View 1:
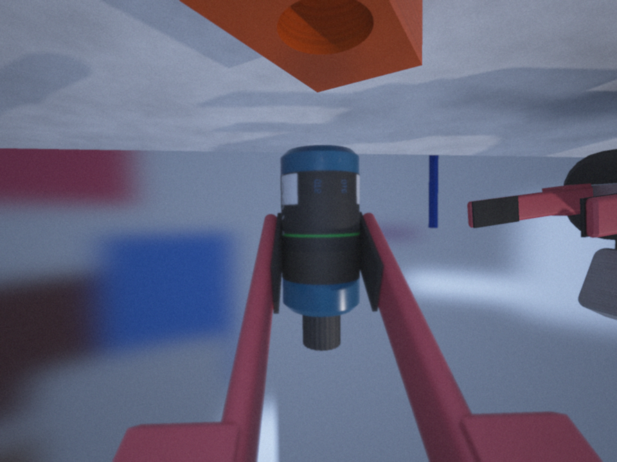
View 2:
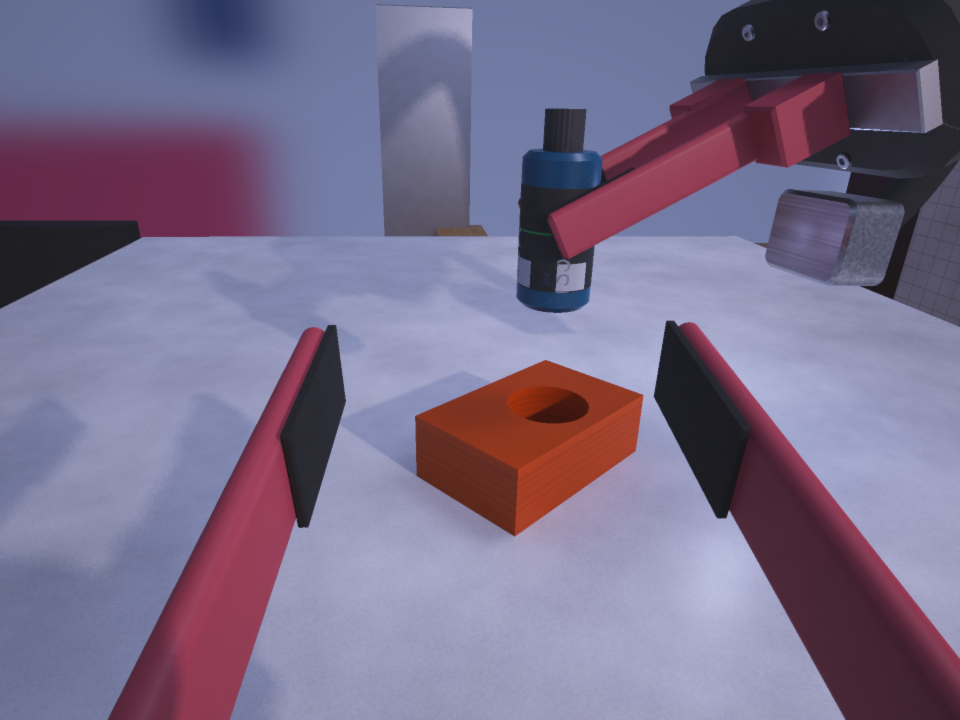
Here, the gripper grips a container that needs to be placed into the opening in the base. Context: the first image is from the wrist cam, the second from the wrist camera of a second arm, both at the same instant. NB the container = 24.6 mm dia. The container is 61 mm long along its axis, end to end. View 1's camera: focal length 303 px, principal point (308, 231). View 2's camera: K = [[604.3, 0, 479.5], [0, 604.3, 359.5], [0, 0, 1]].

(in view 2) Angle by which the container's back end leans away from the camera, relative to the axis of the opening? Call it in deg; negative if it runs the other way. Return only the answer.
0
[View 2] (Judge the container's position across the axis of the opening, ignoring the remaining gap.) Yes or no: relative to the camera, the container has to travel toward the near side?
Yes
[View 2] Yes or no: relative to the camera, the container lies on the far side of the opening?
Yes
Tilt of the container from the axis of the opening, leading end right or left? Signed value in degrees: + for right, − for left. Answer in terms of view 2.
0
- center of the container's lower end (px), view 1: (319, 152)
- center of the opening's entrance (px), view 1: (324, 29)
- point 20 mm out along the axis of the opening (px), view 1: (325, 96)
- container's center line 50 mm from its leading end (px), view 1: (321, 309)
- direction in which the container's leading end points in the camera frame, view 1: [-0.01, -1.00, -0.05]
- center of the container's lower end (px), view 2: (552, 303)
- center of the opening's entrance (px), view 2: (547, 403)
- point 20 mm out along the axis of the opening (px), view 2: (551, 352)
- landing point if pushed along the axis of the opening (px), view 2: (545, 401)
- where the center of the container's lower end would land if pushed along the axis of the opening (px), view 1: (318, 29)
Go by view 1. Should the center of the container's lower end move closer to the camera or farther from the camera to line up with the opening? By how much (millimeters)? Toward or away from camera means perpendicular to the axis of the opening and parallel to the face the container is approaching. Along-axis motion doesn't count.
closer, 0.1 mm
